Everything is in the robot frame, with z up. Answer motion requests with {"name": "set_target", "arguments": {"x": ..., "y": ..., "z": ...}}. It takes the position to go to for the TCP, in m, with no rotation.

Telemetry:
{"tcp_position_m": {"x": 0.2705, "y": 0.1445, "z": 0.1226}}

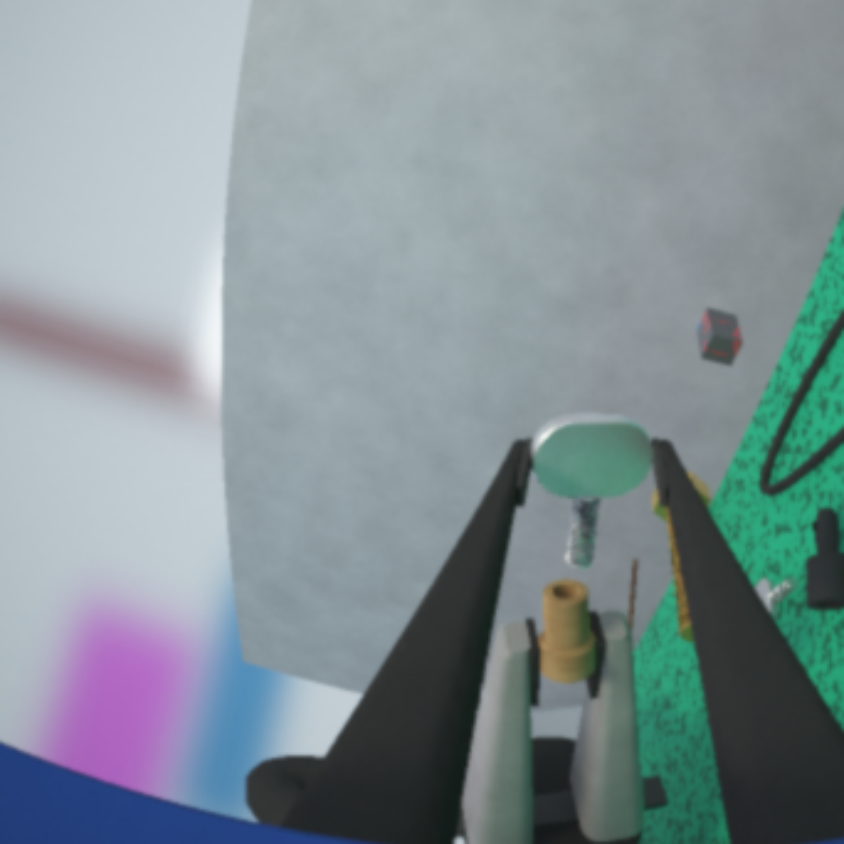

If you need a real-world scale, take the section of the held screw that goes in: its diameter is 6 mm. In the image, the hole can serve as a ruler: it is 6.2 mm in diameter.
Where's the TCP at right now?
{"x": 0.2705, "y": 0.1445, "z": 0.1226}

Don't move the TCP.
{"name": "set_target", "arguments": {"x": 0.2705, "y": 0.1445, "z": 0.1226}}
